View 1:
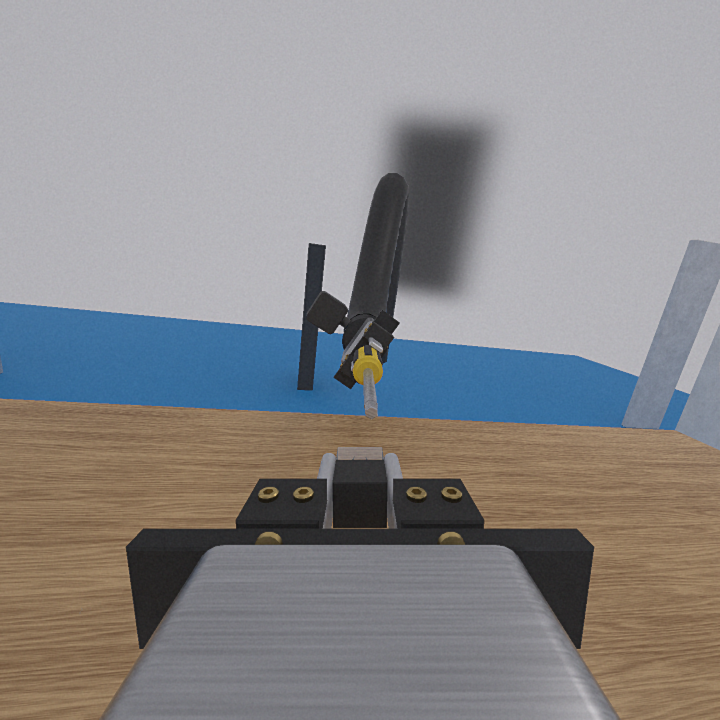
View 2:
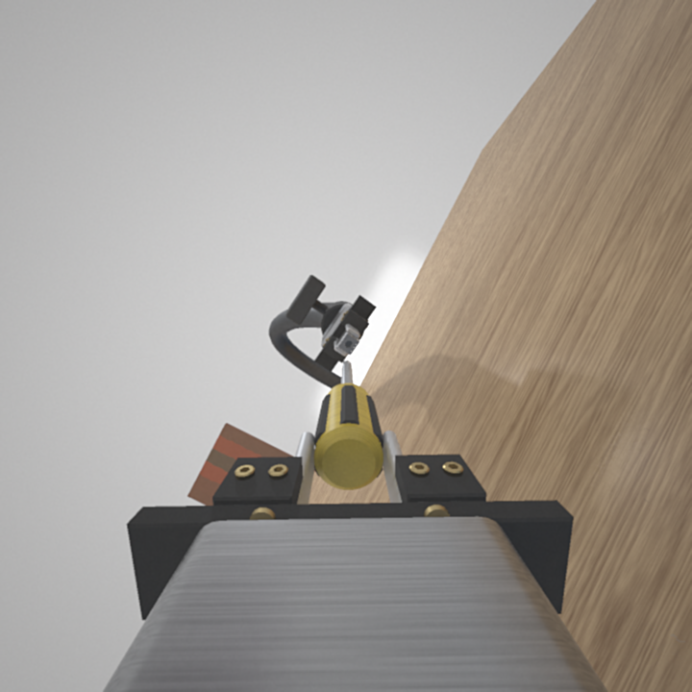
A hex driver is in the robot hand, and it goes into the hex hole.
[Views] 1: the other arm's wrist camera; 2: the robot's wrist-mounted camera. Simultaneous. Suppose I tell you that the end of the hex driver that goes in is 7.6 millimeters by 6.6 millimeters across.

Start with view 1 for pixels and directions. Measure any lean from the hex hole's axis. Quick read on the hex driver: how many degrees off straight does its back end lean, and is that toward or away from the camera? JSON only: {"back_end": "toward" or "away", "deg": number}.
{"back_end": "toward", "deg": 3}
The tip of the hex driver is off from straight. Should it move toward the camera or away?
toward
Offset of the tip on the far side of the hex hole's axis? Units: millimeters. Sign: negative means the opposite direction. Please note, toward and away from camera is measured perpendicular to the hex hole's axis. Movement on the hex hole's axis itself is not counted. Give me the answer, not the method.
-1
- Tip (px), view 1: (371, 413)
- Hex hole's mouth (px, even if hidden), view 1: (360, 465)
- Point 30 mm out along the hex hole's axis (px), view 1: (360, 433)
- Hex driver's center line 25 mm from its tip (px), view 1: (370, 397)
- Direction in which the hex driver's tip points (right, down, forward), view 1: [0.00, 0.22, -0.98]
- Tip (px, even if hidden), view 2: (347, 364)
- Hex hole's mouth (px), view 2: (349, 344)
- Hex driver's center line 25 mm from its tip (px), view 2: (347, 373)
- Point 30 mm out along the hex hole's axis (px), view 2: (351, 351)
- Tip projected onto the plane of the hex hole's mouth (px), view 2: (344, 349)
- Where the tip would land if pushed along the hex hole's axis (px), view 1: (376, 462)
